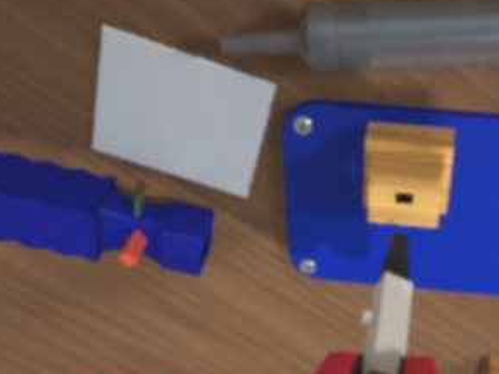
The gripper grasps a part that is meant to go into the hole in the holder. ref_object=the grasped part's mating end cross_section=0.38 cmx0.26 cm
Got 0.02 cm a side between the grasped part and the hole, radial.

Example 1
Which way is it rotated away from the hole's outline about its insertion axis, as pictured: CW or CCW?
CW

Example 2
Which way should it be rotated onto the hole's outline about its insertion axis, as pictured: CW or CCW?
CCW

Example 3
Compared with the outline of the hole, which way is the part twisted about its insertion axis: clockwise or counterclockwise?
It's twisted clockwise.

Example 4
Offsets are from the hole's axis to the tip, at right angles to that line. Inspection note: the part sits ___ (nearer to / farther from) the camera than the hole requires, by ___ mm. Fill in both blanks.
Farther from, 7.2 mm

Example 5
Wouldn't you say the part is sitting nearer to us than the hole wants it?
No
